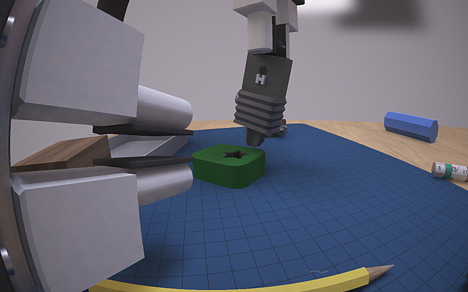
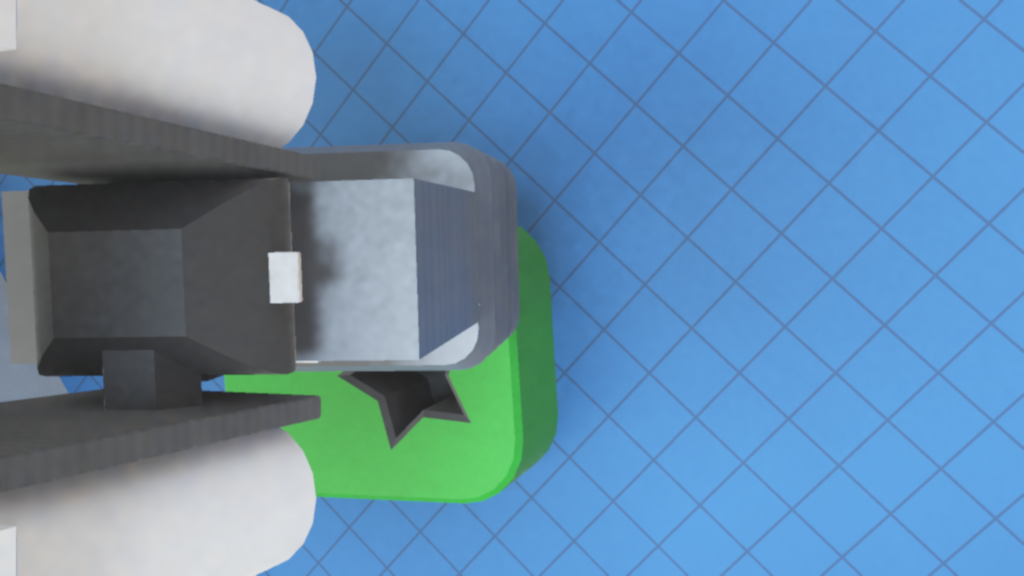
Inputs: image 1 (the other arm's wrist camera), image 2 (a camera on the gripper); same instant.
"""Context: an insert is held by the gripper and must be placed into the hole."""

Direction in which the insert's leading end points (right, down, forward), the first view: [-0.16, 0.92, 0.37]
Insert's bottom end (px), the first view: [252, 145]
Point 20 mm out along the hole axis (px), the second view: [346, 399]
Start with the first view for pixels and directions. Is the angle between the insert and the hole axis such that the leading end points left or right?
Left
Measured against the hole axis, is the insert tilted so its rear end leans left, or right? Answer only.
Right
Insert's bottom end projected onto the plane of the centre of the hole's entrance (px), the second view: [423, 249]
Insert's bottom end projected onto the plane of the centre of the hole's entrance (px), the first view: [252, 148]
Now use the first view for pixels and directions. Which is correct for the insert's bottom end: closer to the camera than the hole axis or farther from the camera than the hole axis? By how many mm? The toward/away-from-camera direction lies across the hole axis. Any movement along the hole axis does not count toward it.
Farther, 14.7 mm
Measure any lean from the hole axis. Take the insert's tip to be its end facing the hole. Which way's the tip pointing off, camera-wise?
Away from the camera.
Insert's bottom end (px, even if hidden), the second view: [414, 250]
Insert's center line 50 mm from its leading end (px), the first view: [264, 88]
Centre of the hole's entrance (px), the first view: [235, 154]
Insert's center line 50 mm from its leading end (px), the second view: [314, 261]
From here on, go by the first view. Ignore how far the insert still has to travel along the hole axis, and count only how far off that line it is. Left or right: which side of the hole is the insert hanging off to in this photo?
right
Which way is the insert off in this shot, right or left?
It's off to the right.
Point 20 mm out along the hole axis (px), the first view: [234, 130]
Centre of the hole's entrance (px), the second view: [407, 375]
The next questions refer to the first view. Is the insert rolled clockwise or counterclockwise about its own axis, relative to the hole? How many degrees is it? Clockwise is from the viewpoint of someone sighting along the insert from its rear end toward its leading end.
Clockwise, 2°
